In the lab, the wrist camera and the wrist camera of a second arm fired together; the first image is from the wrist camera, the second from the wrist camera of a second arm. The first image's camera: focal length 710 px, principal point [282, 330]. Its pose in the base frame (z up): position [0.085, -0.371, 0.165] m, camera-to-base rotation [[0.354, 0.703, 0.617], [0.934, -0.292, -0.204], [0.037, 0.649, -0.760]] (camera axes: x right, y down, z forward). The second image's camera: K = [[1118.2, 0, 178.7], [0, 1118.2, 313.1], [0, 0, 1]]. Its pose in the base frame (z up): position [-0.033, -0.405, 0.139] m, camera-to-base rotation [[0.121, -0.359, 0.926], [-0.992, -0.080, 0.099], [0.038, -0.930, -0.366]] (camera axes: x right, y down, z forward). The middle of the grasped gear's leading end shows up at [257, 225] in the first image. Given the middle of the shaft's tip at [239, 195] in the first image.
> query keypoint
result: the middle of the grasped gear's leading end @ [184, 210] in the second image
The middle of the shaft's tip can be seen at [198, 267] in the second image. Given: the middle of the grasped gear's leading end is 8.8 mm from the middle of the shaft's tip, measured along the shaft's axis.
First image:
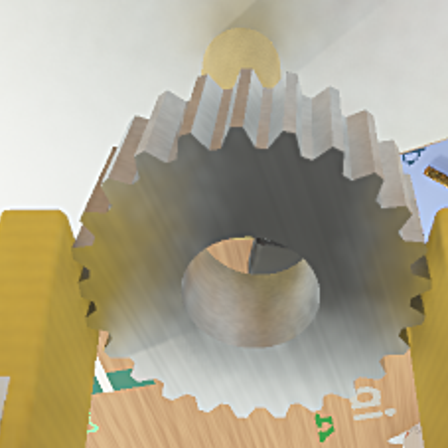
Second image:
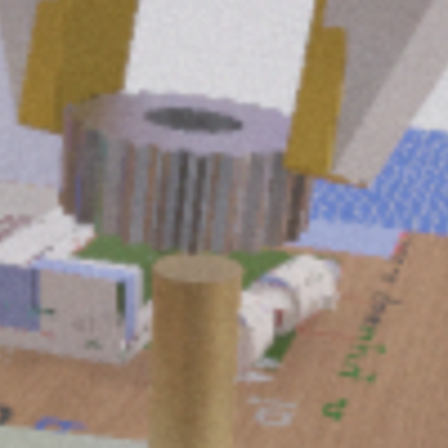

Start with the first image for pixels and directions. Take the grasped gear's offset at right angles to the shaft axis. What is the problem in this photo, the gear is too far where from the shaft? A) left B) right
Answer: B
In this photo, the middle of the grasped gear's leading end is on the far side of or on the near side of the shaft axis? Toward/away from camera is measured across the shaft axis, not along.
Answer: near side
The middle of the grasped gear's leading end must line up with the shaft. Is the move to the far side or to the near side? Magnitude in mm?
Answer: 1.0 mm to the far side
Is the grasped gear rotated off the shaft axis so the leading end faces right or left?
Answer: right
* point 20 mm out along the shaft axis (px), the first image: [237, 288]
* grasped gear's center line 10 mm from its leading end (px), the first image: [252, 274]
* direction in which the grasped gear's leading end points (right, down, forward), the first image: [0.03, -0.65, 0.76]
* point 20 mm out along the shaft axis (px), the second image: [204, 138]
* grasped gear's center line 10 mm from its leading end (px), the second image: [190, 146]
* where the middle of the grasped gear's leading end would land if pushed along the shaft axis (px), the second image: [181, 266]
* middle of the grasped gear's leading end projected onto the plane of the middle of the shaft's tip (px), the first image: [257, 188]
